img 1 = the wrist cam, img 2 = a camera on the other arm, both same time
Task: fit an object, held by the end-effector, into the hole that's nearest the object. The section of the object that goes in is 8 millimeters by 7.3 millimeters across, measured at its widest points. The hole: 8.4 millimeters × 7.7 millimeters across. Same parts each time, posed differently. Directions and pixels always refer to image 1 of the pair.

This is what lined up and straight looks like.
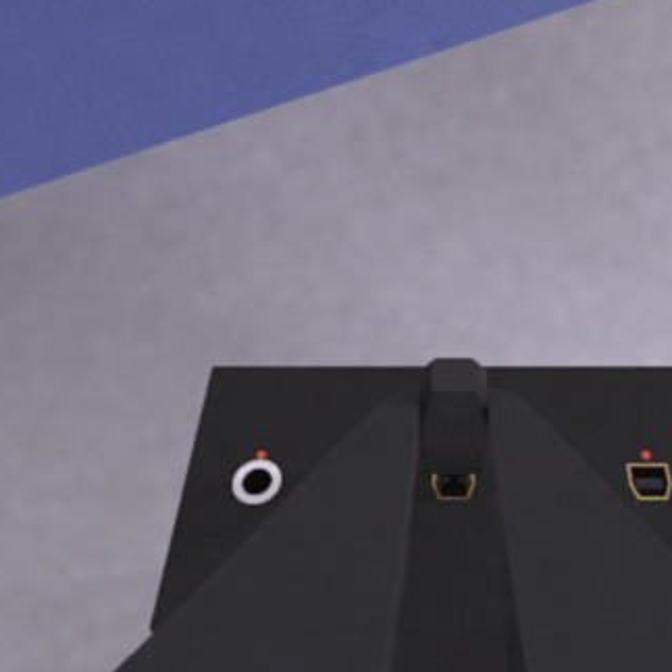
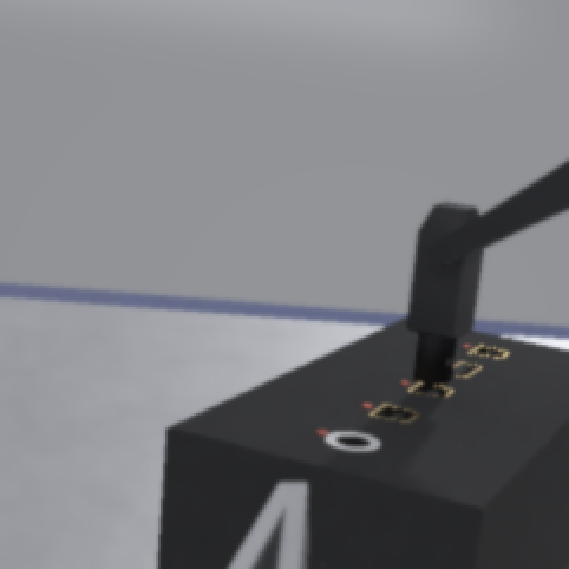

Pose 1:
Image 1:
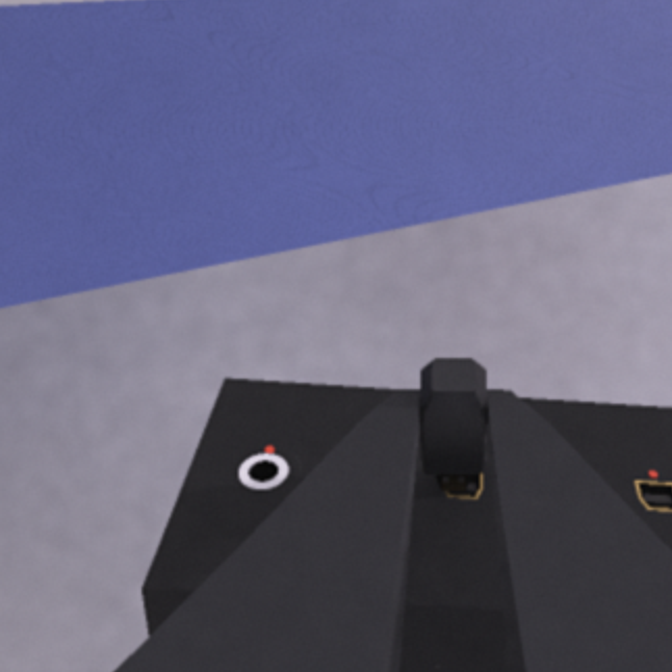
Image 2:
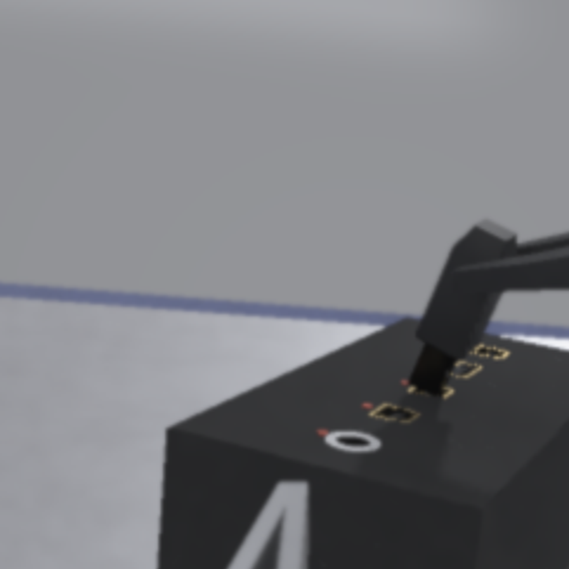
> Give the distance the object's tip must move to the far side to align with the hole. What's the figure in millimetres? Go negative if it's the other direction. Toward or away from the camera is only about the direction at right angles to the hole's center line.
-0.5
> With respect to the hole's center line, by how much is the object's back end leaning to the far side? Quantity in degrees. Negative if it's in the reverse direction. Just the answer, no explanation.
-17
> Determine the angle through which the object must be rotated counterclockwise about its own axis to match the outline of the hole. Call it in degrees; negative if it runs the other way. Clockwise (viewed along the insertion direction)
-1
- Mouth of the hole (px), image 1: (462, 483)
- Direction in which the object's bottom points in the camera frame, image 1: [0.00, 0.69, 0.72]

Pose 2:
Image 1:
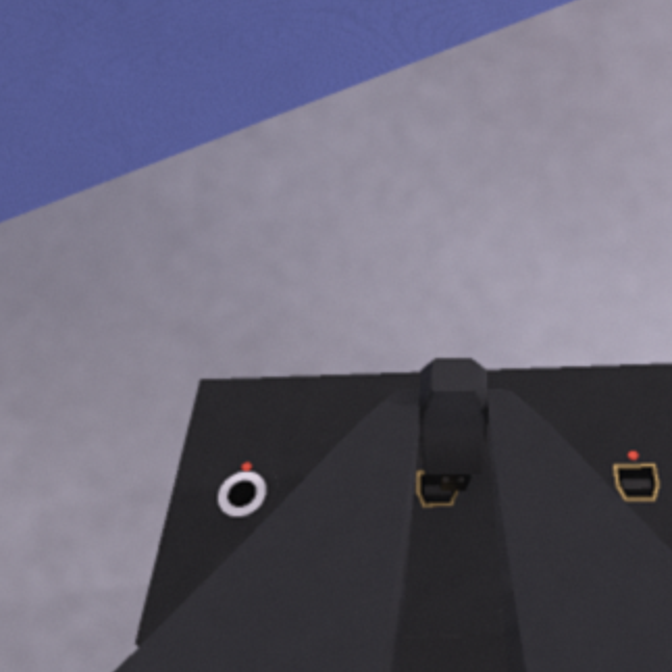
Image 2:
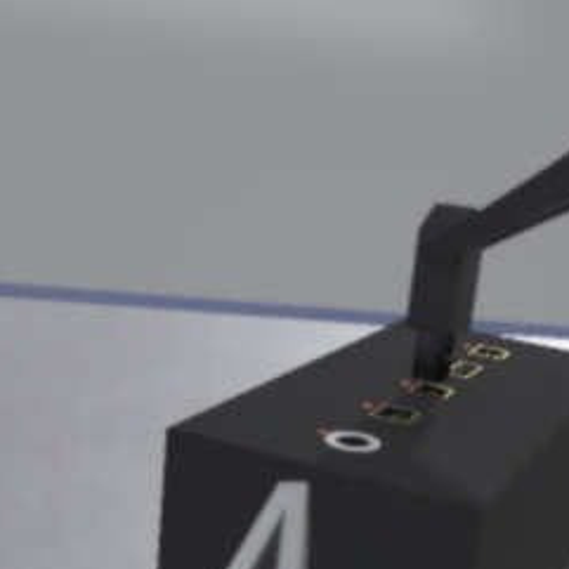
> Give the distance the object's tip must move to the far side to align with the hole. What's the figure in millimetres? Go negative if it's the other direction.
-1.3
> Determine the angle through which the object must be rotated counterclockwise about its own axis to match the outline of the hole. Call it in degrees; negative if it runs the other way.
0
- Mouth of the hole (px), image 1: (437, 488)
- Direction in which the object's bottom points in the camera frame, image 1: [0.00, 0.69, 0.72]

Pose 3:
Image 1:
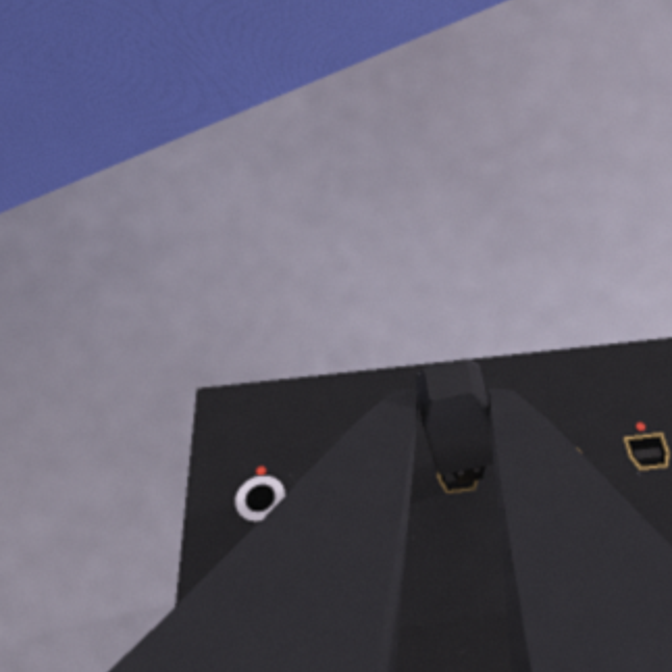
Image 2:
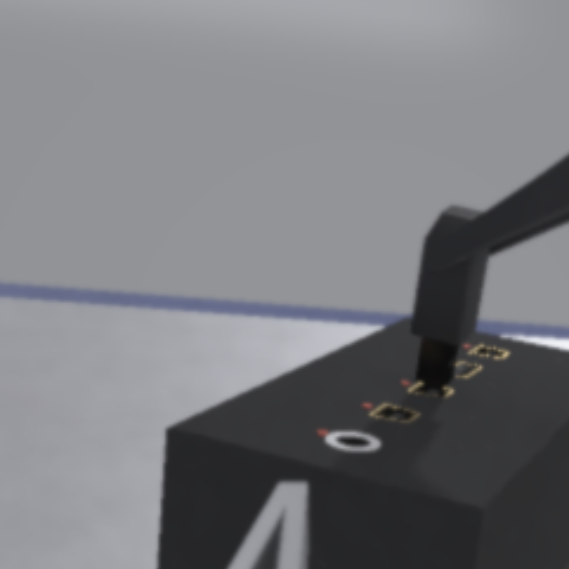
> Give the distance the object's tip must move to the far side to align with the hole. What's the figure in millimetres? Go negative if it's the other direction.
-0.8
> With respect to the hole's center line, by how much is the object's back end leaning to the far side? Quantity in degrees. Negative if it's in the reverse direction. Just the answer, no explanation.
-5
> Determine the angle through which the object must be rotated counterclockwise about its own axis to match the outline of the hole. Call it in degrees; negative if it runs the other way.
-2
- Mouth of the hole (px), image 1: (458, 474)
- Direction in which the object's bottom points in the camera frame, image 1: [0.11, 0.63, 0.77]
